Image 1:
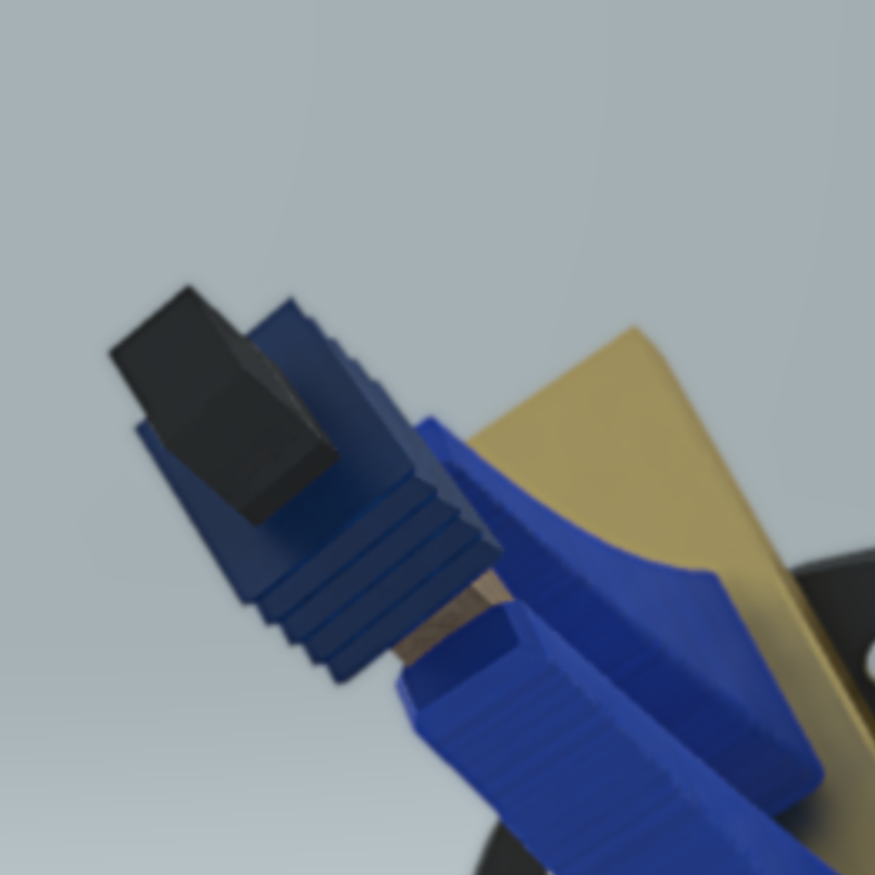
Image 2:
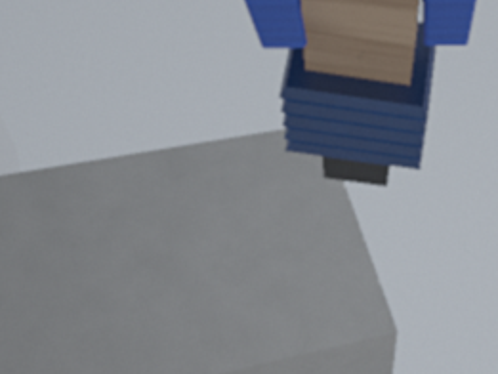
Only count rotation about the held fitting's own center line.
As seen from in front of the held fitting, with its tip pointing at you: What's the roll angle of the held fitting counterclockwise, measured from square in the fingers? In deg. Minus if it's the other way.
7.7
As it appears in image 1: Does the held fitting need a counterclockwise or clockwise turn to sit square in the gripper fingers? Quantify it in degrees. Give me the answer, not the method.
7.7° clockwise
